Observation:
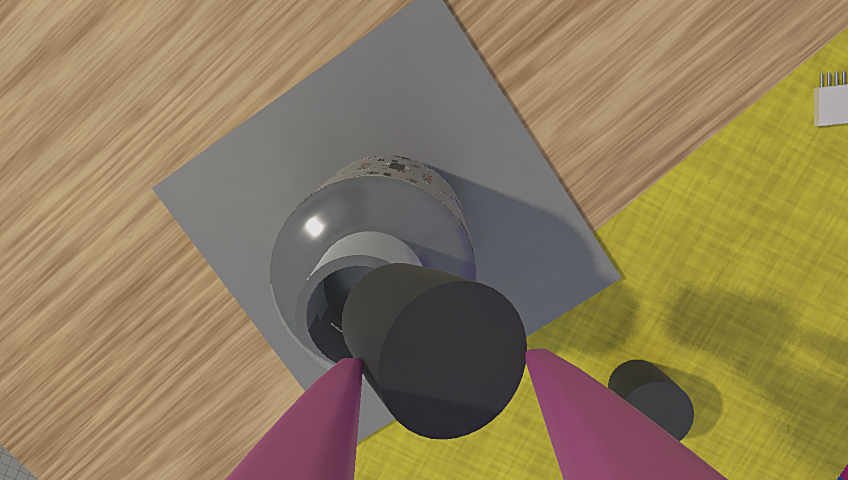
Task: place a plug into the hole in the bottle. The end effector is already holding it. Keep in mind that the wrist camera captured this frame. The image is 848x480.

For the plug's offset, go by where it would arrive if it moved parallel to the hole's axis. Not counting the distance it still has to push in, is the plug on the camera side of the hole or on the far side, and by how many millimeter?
On the camera side, 14.9 mm.

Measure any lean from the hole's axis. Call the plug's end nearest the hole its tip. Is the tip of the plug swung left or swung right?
It's swung left.

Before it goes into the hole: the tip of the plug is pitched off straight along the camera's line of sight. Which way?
Away from the lens

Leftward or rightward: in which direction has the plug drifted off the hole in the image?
Rightward

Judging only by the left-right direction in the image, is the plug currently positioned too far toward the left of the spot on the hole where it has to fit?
No
